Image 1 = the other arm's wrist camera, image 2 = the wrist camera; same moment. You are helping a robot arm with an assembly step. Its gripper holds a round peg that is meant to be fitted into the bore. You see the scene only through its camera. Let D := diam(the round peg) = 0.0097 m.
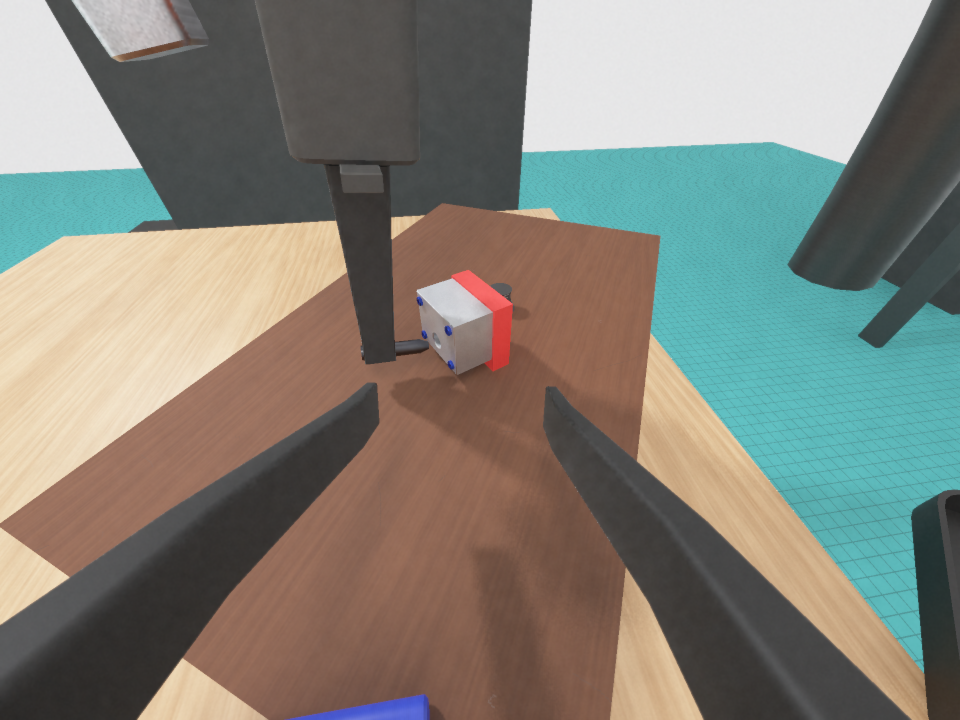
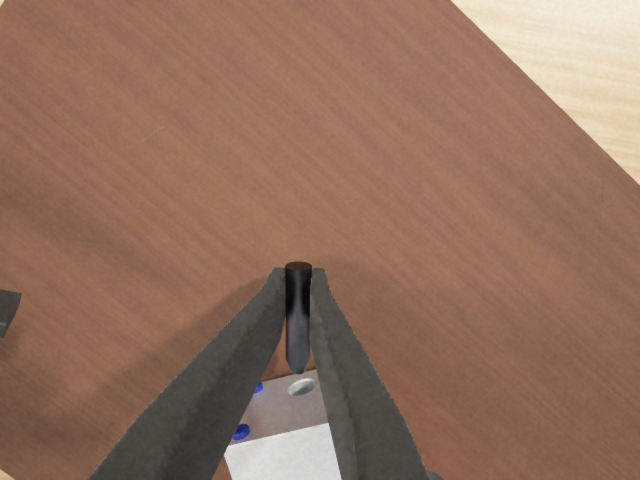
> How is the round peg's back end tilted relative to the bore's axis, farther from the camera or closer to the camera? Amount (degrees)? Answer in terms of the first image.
farther, 8°
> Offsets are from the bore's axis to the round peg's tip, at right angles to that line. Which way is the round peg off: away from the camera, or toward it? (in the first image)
away
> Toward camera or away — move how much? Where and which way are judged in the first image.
0.7 mm toward the camera.
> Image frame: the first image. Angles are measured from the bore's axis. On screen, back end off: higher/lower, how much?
Higher, 15°
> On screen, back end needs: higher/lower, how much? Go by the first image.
Lower, 15°
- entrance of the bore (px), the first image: x=436, y=340
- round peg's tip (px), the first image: x=428, y=345
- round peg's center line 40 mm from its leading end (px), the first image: x=366, y=352
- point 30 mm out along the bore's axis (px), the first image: x=395, y=356
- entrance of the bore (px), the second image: x=302, y=386
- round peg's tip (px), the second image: x=297, y=370
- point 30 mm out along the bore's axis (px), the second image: x=281, y=316
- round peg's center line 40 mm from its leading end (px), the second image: x=298, y=274
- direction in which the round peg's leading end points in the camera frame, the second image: [-0.02, 0.96, 0.27]
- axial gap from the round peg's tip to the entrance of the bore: 6.5 mm
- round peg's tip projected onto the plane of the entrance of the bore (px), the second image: x=302, y=385
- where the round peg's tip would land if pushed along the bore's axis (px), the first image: x=436, y=341
